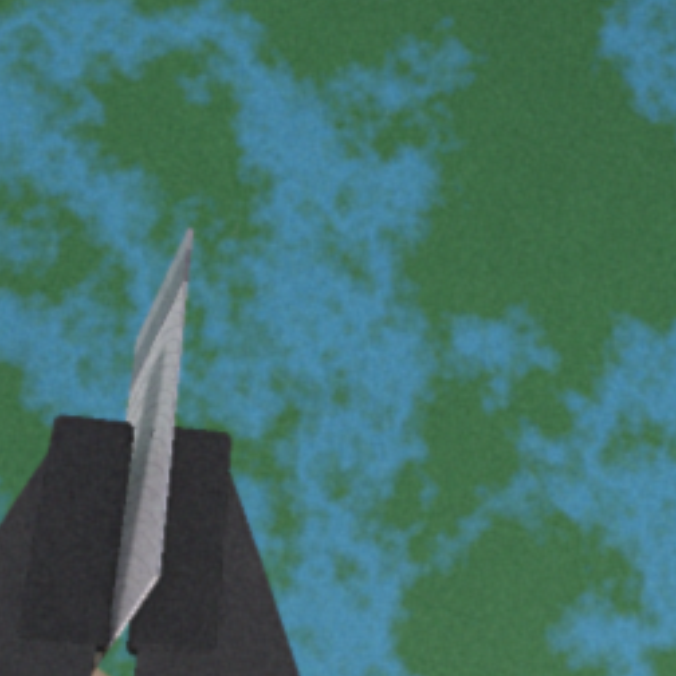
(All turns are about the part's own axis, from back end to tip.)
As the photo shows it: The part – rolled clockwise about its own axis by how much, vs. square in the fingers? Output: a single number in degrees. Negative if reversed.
+12.7

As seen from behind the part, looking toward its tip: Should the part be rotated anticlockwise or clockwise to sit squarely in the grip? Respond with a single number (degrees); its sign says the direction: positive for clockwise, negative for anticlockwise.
-12.7

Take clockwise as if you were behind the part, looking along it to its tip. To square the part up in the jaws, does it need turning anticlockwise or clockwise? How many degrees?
anticlockwise, 12.7°

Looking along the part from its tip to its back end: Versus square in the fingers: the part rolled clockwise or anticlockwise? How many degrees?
anticlockwise, 12.7°
